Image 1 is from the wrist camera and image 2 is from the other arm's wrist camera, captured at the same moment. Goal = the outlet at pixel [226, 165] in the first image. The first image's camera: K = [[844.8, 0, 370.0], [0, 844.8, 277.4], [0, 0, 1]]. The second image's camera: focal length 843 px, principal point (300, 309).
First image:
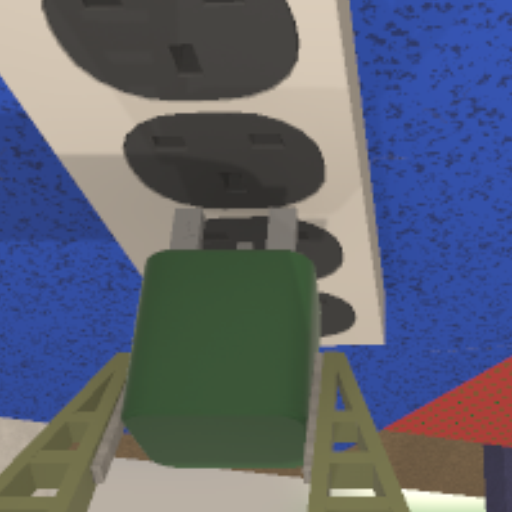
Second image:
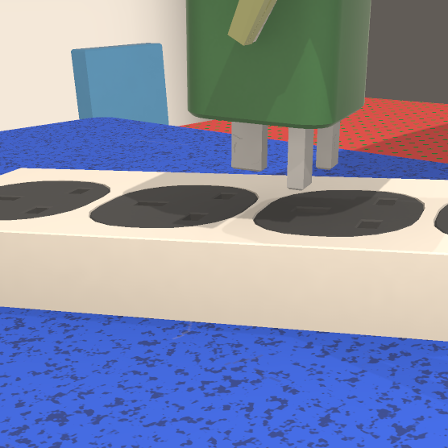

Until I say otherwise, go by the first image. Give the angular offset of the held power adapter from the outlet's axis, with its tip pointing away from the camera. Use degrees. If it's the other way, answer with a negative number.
5
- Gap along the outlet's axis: 10 mm
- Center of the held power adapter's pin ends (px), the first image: (242, 233)
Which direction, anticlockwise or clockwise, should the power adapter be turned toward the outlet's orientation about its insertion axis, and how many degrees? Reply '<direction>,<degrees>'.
anticlockwise,3
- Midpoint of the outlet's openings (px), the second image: (340, 210)
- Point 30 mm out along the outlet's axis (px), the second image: (338, 86)
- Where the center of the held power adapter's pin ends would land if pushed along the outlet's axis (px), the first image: (246, 199)
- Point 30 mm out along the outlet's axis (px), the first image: (213, 281)
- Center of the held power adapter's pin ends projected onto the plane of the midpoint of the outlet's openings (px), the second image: (278, 209)
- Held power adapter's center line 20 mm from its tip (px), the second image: (279, 90)
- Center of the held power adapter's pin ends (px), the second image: (277, 172)
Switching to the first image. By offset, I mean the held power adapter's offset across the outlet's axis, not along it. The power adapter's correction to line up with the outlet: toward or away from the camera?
Toward
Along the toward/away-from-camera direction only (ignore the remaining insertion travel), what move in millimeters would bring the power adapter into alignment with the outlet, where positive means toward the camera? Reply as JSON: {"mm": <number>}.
{"mm": 15}
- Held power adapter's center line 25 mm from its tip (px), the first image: (234, 324)
